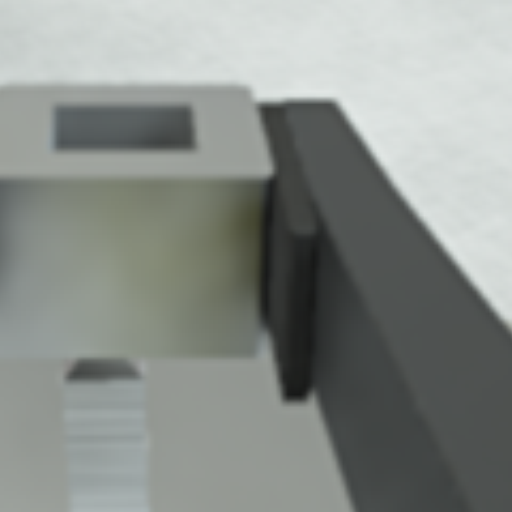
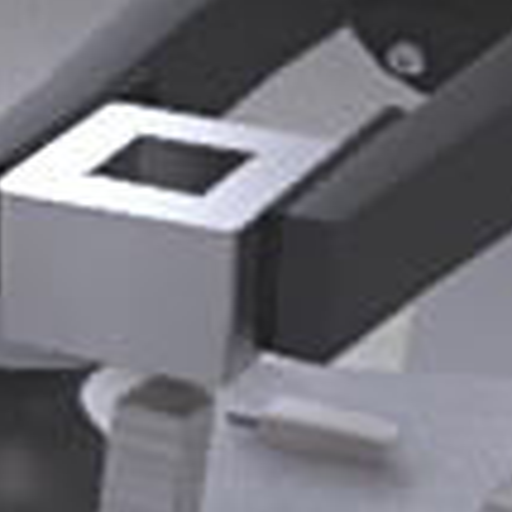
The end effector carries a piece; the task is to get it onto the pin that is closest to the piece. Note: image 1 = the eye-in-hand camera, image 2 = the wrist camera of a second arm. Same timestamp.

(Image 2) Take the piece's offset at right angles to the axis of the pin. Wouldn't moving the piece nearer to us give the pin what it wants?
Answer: Yes

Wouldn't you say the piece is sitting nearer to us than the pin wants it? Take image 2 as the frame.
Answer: No

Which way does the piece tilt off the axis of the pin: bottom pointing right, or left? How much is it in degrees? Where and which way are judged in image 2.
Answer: Right, 5°

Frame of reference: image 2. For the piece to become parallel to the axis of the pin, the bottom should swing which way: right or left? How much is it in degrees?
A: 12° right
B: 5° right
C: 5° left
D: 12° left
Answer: C

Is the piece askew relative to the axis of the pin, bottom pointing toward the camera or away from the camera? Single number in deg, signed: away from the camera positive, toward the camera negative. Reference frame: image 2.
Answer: 7

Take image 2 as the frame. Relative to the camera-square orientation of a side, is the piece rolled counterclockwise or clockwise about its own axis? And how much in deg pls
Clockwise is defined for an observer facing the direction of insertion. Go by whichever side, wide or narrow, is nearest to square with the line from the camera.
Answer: Clockwise, 25°
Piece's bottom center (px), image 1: (122, 296)
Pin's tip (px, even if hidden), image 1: (103, 343)
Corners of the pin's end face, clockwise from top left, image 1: (80, 329), (126, 328), (126, 356), (78, 358)
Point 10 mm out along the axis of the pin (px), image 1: (99, 262)
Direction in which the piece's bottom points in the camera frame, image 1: [0.00, 0.93, 0.36]
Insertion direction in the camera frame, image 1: [0.03, 0.87, 0.49]
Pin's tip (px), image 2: (167, 385)
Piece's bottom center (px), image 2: (163, 316)
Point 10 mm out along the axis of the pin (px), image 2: (179, 300)
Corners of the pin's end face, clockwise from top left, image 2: (136, 386), (156, 374), (198, 385), (178, 397)
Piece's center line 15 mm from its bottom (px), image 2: (168, 191)
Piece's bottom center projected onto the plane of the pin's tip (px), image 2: (155, 376)
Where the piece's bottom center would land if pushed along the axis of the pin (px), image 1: (124, 353)
